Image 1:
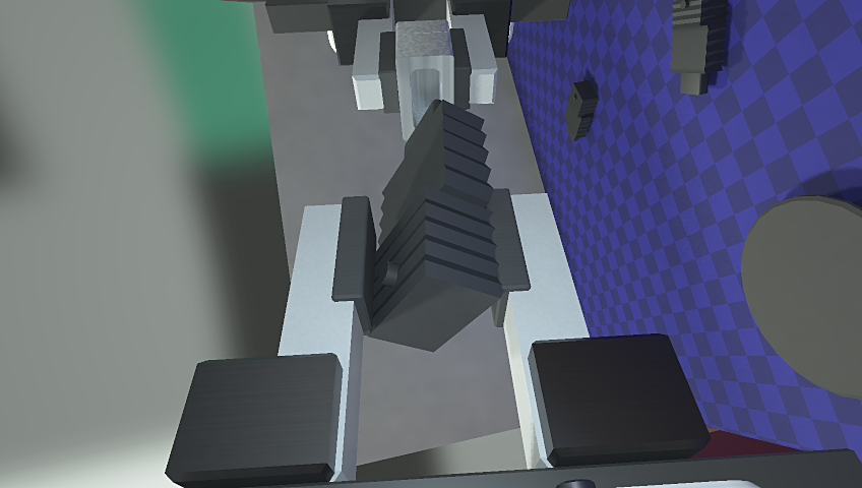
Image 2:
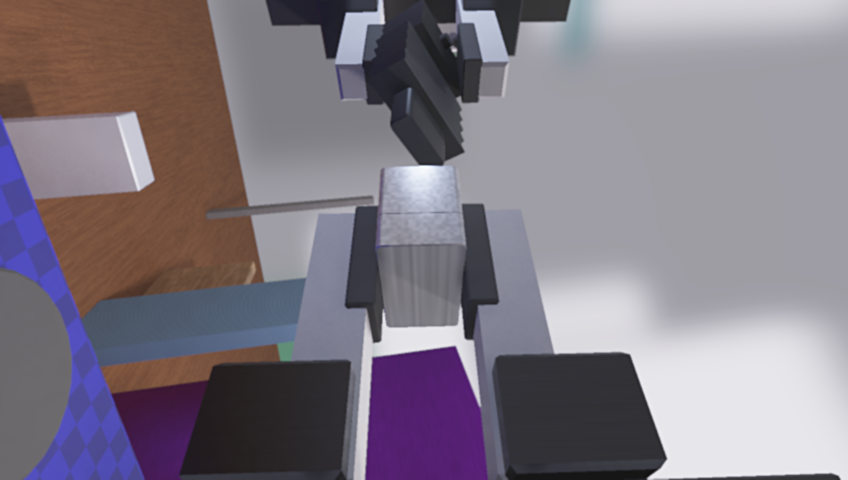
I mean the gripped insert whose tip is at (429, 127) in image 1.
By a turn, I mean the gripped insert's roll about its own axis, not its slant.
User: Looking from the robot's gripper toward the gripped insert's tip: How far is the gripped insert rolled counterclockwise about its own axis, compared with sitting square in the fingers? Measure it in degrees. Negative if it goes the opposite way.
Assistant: -31

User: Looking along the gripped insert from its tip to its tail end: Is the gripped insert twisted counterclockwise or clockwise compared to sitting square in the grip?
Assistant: Counterclockwise
